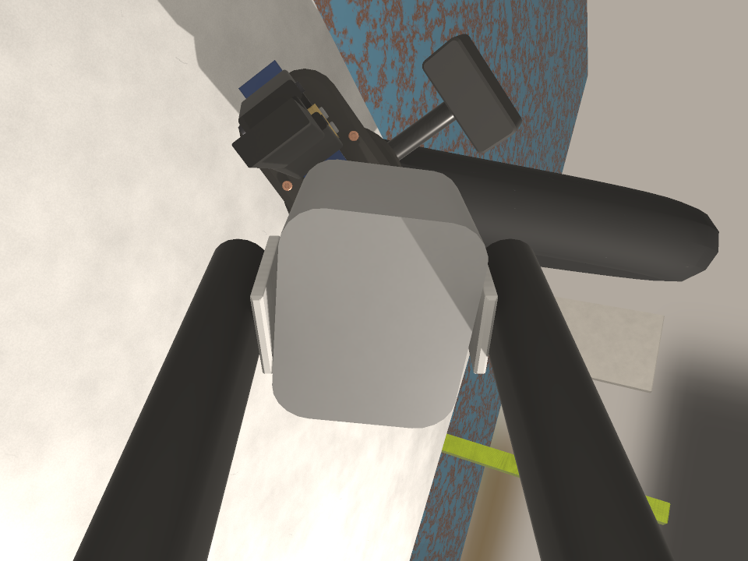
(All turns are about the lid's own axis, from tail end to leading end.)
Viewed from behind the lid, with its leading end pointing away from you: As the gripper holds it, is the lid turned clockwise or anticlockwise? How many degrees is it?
7 degrees clockwise
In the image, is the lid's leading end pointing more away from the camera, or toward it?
away
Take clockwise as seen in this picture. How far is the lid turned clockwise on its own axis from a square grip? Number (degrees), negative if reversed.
+7
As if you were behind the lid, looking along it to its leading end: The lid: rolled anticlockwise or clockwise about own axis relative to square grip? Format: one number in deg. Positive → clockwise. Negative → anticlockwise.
+7
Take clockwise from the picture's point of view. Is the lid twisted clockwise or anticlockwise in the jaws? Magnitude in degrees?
7 degrees clockwise
